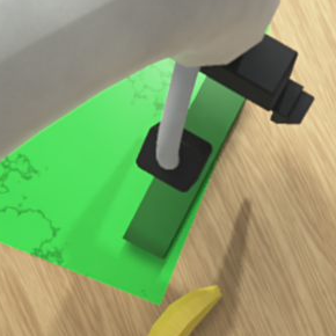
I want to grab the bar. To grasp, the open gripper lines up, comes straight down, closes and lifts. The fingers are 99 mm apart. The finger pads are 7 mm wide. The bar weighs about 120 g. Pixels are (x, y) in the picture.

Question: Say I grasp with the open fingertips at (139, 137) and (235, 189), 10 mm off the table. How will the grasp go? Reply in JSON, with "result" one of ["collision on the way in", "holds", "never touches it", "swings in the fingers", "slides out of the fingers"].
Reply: {"result": "holds"}
